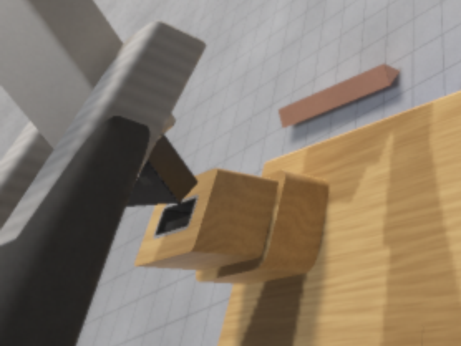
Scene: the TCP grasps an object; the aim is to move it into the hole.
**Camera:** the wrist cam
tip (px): (162, 195)
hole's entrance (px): (175, 216)
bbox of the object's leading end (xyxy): [125, 182, 199, 208]
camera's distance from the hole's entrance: 13.2 cm
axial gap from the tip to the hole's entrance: 8.9 mm
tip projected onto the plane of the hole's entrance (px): (214, 203)
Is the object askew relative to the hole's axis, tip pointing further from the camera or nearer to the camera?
further
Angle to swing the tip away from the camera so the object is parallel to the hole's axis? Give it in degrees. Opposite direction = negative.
-12
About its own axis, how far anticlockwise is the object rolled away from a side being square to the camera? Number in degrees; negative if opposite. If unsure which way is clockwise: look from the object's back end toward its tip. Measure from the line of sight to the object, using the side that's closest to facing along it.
30
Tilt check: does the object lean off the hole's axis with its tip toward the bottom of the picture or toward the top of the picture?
down
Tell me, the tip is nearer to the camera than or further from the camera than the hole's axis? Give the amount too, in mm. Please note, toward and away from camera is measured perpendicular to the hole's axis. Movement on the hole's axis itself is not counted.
nearer, 13.1 mm
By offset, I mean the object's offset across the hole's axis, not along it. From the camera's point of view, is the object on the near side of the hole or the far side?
The near side.
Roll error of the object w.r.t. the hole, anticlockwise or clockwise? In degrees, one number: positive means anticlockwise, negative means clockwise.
1
